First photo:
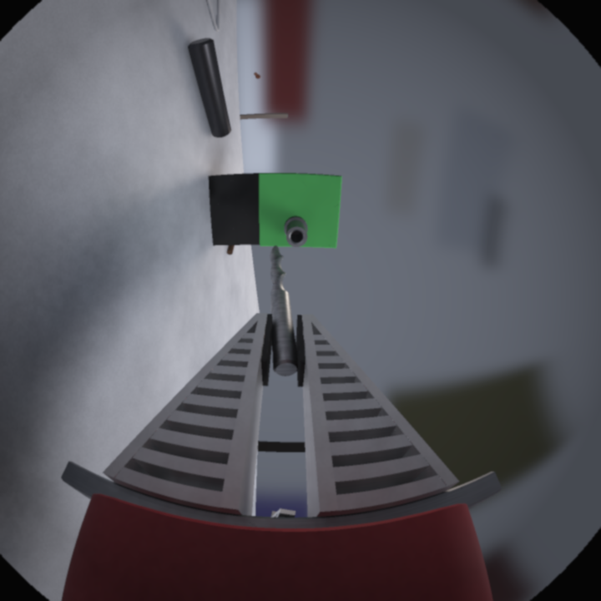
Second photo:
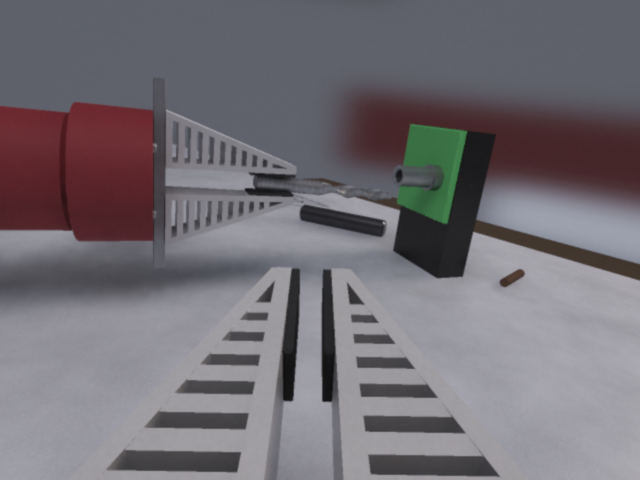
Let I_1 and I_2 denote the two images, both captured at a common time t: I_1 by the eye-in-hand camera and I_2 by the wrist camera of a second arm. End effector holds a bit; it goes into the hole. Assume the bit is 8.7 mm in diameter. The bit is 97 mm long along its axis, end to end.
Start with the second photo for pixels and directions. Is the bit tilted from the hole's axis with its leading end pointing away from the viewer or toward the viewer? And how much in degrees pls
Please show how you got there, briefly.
Leading end at x=387, y=196
50 mm back along its center line: x=325, y=189
If it were straight, that would be at x=321, y=193
The difference has a component of 3.1 px toward the viewer
At about 0.64 px/mm, that's 3.1 / 0.64 = 4.8 mm
Its rear end leans asin(4.8 / 50) = 6° that way, so its leading end points away from the viewer
Answer: Away, 6 degrees
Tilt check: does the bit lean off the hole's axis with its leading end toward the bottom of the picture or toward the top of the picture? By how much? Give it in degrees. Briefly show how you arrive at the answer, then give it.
Leading end at x=387, y=196
50 mm back along its center line: x=325, y=189
If it were straight, that would be at x=321, y=193
The difference has a component of 5.1 px toward the top of the picture
At about 1.58 px/mm, that's 5.1 / 1.58 = 3.2 mm
Its rear end leans asin(3.2 / 50) = 4° that way, so its leading end points toward the bottom of the picture
Answer: Down, 4 degrees
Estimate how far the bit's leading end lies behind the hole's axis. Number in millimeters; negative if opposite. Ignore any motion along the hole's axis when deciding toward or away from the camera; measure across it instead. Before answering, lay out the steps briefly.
The second photo: leading end at x=387, y=196, hole at x=398, y=175
The first photo: leading end at x=276, y=251, hole at x=296, y=237
Let g be the gap along the axis, d the offset away from the second photo's camera, and s the offset downward in the second photo
s ≈ 14.6 mm
In the second photo it looks 5.7 mm out along the axis: 0.83 g + 0.56 d - 0.02 s = 5.7
In the first photo it looks 7.9 mm out along the axis: 0.26 g - 0.97 d + 0.04 s = 7.9
Solving: g = 10.4 mm, d = -4.7 mm
Answer: -4.7
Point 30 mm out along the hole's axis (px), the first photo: x=298, y=250
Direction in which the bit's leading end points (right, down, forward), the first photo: [-0.08, -0.56, 0.82]
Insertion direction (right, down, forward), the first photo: [0.00, -0.49, 0.87]
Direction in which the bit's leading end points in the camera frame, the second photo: [0.87, 0.04, 0.50]
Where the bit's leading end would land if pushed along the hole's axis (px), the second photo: x=400, y=196
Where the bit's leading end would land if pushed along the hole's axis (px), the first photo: x=277, y=246
